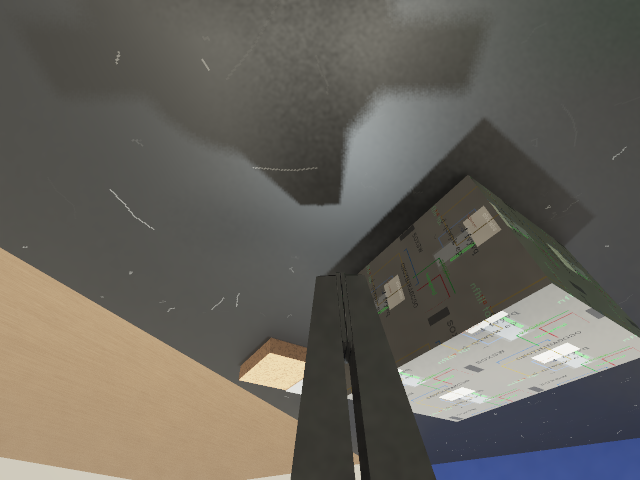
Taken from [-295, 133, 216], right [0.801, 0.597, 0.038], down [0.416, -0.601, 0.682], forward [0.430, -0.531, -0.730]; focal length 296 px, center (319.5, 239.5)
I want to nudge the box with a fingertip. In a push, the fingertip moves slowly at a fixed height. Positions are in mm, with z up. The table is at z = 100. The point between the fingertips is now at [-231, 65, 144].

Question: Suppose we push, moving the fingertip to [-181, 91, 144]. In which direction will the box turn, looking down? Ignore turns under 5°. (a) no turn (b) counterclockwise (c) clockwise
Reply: c

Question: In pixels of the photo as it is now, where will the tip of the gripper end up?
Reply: [473, 295]

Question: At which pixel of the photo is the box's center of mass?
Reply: [461, 316]
